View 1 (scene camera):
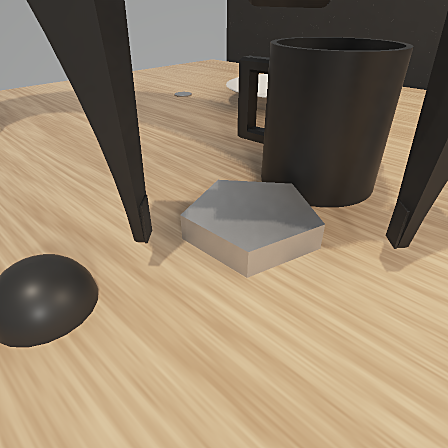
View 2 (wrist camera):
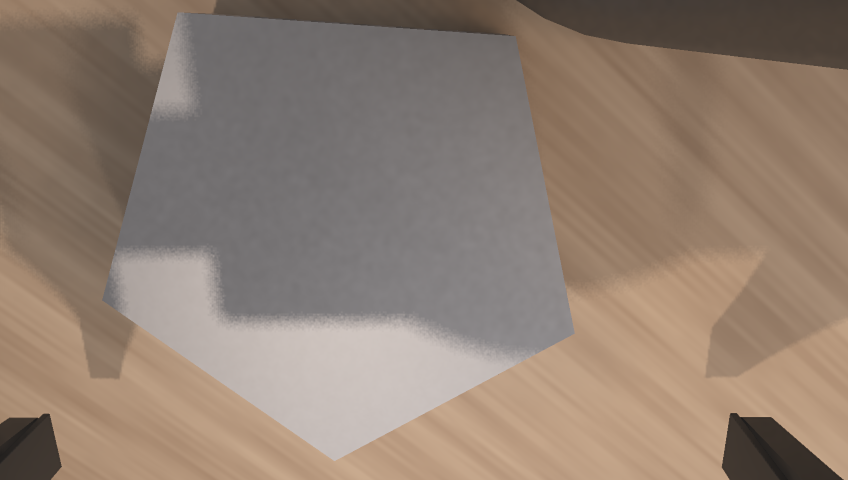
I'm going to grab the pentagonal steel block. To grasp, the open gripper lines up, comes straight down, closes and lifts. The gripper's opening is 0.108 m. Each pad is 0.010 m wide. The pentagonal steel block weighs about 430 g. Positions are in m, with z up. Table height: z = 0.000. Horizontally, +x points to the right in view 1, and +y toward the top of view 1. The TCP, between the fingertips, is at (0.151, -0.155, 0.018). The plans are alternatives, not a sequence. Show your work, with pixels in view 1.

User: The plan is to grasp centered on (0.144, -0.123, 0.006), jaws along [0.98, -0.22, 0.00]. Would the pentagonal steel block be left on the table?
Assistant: Open fingertips: (155, 211) and (349, 235)
Their height above the table: 0.006 m
Way in: clear.
The fingers overlap it by 0.010 m from their tips.
Width at the pads: 0.069 m
Once gripped, the pads press on it about 20° from head-on.
Weight: about 430 g
Center of mass: (251, 219), 0.003 m horizontally from the middle of where it's gripped
The pads can hold that.
Answer: No

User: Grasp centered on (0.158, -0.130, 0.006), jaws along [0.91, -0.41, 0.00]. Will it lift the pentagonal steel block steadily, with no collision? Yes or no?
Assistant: Open fingertips: (186, 208) and (382, 256)
Their height above the table: 0.006 m
Way in: clear.
The fingers overlap it by 0.009 m from their tips.
Width at the pads: 0.069 m
Once gripped, the pads press on it head-on.
Weight: about 430 g
Center of mass: (251, 219), 0.004 m horizontally from the middle of where it's gripped
The pads can hold that.
Answer: Yes

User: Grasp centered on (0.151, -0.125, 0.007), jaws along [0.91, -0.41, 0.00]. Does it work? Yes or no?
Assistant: Open fingertips: (175, 202) and (365, 248)
Their height above the table: 0.007 m
Way in: clear.
The fingers overlap it by 0.008 m from their tips.
Width at the pads: 0.069 m
Once gripped, the pads press on it head-on.
Weight: about 430 g
Center of mass: (251, 219), 0.004 m horizontally from the middle of where it's gripped
The pads can hold that.
Answer: Yes
